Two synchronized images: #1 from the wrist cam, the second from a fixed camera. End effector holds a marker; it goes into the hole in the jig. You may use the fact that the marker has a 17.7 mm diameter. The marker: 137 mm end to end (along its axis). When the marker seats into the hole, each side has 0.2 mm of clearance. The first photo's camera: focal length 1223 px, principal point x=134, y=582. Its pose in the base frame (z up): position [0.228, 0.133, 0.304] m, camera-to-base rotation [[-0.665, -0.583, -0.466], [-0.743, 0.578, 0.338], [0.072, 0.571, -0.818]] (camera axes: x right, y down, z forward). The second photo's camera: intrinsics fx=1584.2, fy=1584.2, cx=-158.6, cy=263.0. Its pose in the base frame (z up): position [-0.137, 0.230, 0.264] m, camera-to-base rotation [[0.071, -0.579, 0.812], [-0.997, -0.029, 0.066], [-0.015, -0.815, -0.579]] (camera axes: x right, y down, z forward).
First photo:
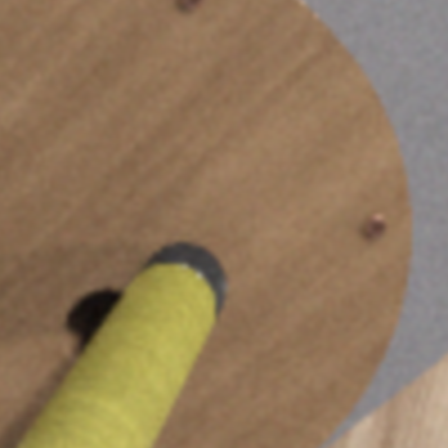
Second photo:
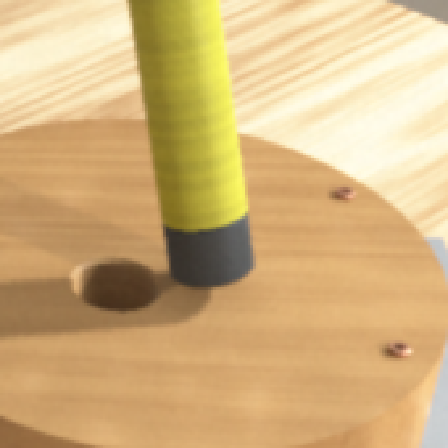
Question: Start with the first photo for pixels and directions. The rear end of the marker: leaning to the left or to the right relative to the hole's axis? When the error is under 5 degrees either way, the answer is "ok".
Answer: left

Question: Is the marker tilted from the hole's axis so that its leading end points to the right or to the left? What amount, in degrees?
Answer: 17 degrees right

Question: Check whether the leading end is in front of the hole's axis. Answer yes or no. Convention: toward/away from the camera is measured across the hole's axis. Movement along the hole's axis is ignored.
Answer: yes

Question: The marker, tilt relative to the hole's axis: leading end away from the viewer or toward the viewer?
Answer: away

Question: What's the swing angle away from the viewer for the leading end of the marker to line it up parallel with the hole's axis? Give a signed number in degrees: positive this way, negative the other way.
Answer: -5
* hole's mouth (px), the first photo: x=107, y=332
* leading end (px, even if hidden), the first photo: x=185, y=283
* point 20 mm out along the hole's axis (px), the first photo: x=112, y=373
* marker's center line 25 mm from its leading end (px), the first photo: x=157, y=329
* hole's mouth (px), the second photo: x=115, y=283
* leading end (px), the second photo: x=212, y=272
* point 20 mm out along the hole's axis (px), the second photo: x=124, y=206
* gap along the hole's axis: 4.7 mm
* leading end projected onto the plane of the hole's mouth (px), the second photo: x=210, y=290
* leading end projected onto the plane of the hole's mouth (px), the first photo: x=182, y=275
